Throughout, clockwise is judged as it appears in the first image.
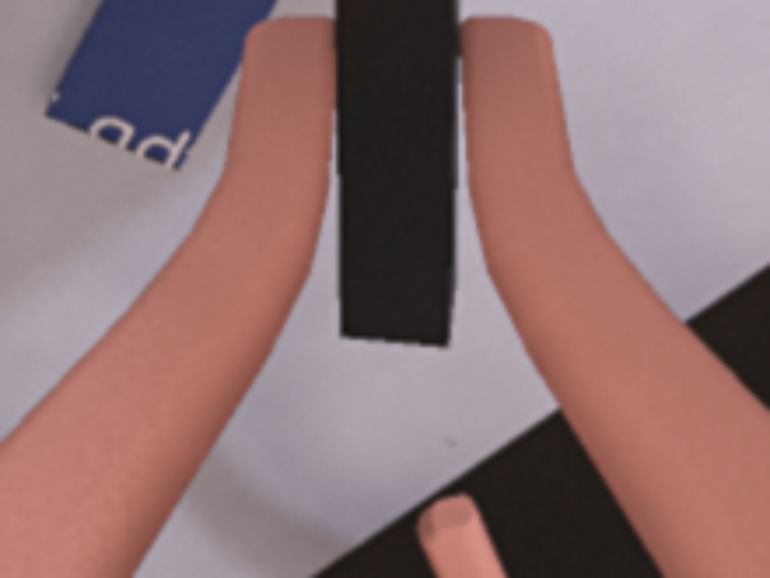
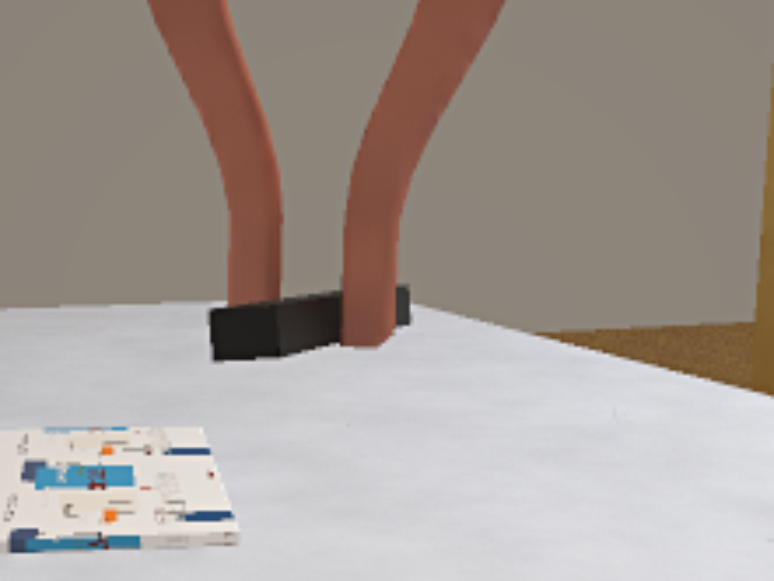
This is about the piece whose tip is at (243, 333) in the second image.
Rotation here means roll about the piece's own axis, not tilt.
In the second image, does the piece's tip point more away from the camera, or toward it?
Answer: toward

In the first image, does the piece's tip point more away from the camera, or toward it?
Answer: away

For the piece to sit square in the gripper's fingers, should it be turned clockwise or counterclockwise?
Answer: counterclockwise

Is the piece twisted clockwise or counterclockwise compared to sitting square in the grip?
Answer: clockwise
